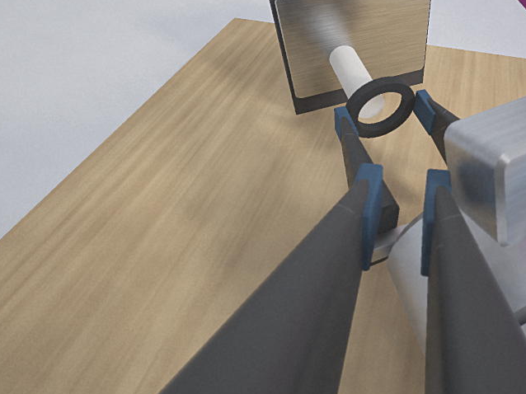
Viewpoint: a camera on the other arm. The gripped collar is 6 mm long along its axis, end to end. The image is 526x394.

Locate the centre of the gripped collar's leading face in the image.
[378, 105]
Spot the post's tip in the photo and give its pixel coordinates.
[370, 106]
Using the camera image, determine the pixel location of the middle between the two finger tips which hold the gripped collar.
[381, 108]
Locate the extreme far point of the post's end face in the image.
[375, 115]
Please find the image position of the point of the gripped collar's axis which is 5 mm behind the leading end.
[381, 111]
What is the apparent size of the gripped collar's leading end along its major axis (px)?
73 px
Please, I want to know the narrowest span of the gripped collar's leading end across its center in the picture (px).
47 px
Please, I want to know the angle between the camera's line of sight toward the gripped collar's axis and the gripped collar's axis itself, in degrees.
50°
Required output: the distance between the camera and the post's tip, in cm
20.6 cm
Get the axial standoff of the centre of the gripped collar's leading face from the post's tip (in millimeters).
4.0 mm
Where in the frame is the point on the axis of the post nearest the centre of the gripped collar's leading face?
[372, 110]
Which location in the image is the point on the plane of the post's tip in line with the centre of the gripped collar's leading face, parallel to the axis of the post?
[375, 100]
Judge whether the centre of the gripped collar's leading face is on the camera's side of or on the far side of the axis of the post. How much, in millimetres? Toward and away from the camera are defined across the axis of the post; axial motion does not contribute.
camera's side, 1.7 mm
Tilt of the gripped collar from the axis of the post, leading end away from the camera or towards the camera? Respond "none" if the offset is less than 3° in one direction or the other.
towards
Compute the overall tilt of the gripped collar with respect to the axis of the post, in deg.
4°
